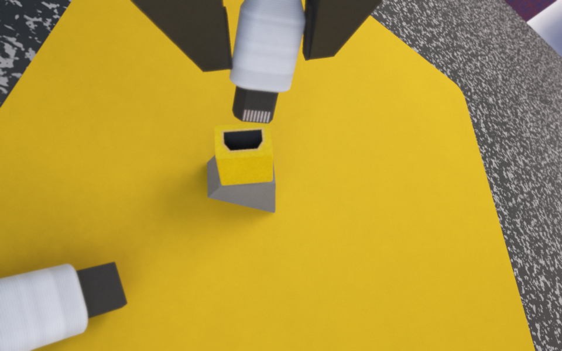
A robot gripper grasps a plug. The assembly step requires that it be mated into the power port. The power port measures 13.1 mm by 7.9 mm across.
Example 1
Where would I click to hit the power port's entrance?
[243, 140]

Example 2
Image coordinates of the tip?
[253, 117]

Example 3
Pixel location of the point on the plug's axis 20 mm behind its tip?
[265, 55]

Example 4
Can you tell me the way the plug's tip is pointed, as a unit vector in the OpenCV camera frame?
[-0.21, 0.83, 0.52]

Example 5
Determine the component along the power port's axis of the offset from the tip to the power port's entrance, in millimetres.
14

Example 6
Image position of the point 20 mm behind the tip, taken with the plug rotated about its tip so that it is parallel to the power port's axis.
[250, 71]

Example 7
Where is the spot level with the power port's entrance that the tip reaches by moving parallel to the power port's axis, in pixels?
[254, 143]

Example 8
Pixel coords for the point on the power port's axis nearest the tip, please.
[240, 114]

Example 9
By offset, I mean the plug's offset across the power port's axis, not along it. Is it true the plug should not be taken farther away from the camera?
No

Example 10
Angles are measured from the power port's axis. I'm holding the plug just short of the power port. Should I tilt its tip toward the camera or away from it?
Away from the camera.

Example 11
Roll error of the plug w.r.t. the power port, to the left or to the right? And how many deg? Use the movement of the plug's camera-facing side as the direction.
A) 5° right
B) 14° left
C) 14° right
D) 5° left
A

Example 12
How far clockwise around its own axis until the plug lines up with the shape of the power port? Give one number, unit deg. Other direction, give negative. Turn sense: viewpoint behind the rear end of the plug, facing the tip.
5

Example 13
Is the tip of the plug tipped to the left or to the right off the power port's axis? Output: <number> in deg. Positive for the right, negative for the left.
-14

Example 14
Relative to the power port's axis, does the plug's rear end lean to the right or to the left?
right
